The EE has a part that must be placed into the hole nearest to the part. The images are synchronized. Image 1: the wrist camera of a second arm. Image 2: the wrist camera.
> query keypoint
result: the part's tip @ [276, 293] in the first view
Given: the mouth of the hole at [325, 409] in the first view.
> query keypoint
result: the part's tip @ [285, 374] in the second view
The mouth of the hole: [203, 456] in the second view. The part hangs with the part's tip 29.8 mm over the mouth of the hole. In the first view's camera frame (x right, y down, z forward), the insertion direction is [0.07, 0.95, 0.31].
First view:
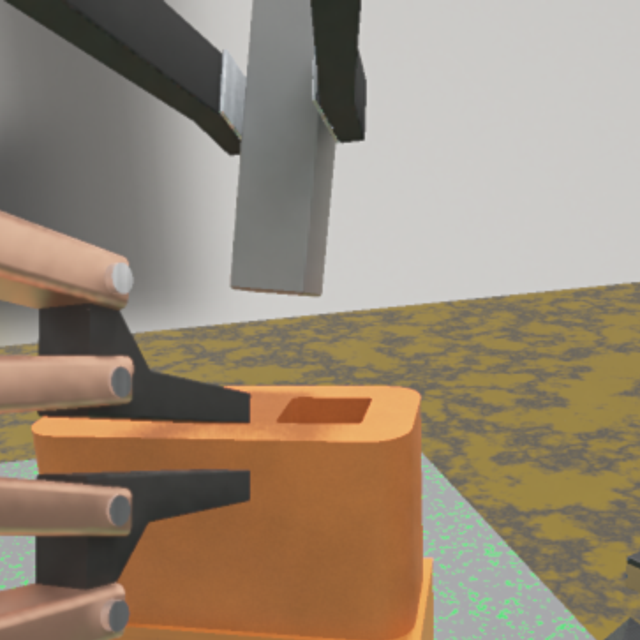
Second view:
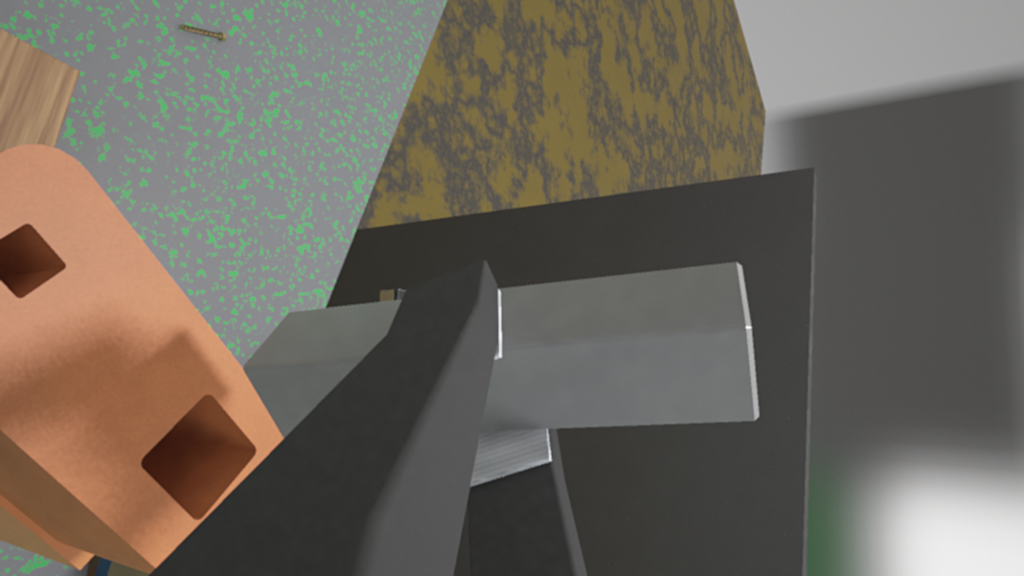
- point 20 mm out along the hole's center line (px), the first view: [321, 339]
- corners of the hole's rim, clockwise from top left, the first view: [292, 397], [373, 397], [361, 424], [274, 423]
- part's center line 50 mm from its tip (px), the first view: [292, 112]
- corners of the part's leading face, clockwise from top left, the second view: [288, 315], [321, 379], [282, 436], [242, 368]
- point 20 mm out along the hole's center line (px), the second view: [252, 463]
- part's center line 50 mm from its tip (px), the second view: [484, 359]
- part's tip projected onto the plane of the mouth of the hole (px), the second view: [209, 371]
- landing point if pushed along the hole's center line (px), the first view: [283, 393]
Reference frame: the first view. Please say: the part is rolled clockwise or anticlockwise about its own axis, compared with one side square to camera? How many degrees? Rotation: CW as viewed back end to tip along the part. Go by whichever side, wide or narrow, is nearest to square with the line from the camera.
clockwise, 17°
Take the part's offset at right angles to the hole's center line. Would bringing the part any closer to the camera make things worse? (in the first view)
No
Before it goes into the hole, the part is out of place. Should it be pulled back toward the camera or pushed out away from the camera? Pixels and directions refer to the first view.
Pulled back
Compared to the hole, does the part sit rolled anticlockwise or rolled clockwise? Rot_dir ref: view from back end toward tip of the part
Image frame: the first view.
clockwise
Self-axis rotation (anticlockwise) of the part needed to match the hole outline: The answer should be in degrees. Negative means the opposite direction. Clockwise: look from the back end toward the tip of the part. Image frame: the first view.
4
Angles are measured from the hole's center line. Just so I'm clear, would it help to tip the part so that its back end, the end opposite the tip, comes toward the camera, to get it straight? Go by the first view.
Yes
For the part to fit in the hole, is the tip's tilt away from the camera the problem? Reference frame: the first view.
No
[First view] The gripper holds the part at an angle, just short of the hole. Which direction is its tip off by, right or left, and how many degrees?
Left, 9 degrees
